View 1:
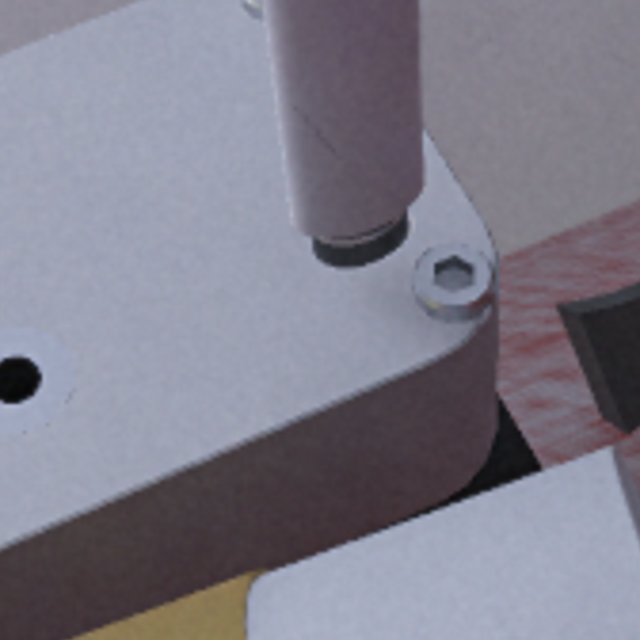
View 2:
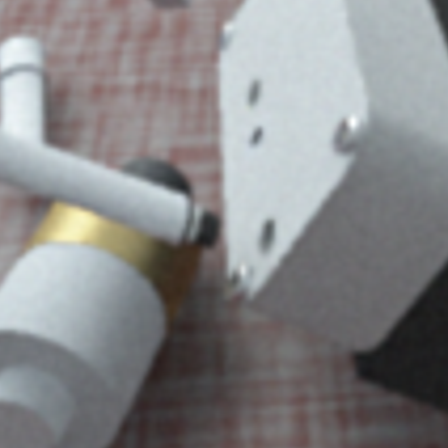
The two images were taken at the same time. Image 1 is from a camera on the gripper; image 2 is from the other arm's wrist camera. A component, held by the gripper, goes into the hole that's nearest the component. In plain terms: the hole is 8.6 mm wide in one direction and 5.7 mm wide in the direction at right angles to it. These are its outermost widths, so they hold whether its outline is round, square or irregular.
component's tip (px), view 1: (360, 237)
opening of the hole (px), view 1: (363, 233)
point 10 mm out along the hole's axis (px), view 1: (359, 167)
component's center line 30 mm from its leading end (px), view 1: (345, 38)
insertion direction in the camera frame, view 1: [0.10, 0.61, 0.79]
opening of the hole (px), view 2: (266, 237)
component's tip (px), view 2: (215, 232)
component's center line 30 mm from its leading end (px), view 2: (56, 175)
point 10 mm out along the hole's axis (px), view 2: (217, 217)
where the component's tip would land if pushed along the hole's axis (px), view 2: (252, 247)
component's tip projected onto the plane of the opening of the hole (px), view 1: (363, 286)

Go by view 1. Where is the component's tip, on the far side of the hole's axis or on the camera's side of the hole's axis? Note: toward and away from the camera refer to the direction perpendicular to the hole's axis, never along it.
camera's side

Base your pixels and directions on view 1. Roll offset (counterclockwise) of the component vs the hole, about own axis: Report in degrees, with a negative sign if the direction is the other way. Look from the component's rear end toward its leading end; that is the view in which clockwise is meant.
-2.1

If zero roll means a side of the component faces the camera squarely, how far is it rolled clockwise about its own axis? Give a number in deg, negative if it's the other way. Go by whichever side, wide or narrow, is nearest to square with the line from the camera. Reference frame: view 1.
-20.1

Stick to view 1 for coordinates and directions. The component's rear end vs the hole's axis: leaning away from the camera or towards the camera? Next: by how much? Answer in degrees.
towards, 5.1°

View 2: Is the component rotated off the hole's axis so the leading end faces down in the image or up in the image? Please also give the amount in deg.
up, 2.5°

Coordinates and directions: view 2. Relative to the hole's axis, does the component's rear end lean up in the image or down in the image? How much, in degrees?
down, 2.5°
